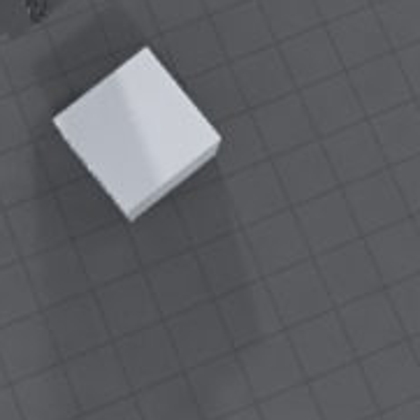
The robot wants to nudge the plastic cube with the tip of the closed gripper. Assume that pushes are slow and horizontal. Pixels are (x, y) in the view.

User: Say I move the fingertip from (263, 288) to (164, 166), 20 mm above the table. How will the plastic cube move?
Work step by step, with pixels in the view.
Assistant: In the view, it goes mostly up.
The center of mass is at (138, 137). Projected to the push's height, it's at (137, 132).
The push's line passes through the center of mass.
Pushing up, through the center of mass, slides it with almost no turn.
Answer: It slides along with almost no turn.
